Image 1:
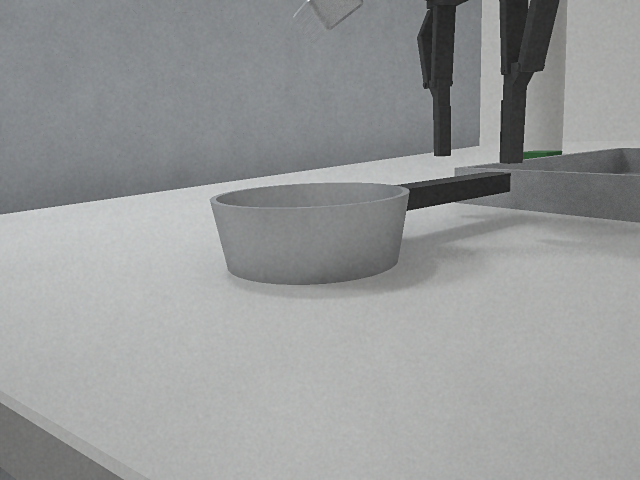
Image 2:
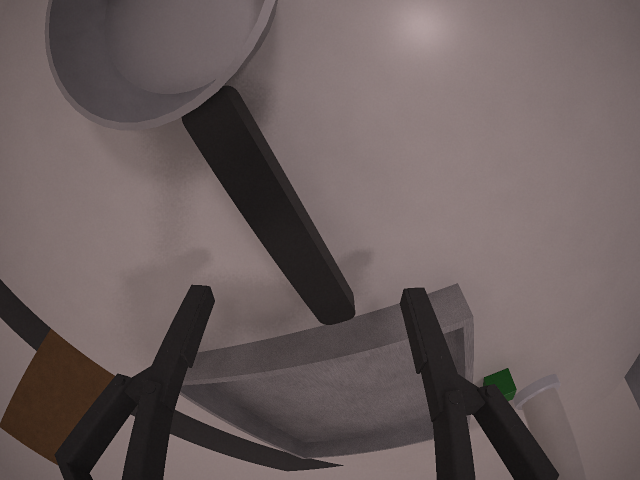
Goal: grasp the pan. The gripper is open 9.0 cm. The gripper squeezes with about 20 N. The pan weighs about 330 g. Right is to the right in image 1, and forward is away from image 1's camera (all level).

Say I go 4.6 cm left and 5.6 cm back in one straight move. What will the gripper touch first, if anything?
Nothing
